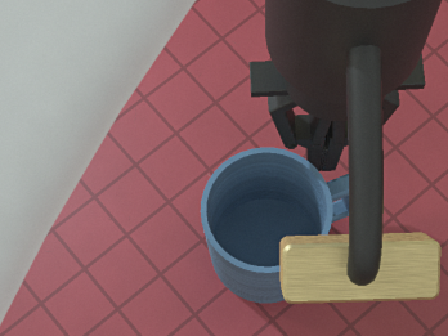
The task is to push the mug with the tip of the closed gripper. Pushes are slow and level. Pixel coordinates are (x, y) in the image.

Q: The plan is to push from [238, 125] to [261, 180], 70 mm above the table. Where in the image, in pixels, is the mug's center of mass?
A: [274, 229]

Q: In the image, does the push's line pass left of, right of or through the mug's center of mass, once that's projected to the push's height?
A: Through it

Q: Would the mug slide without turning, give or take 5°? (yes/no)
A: yes
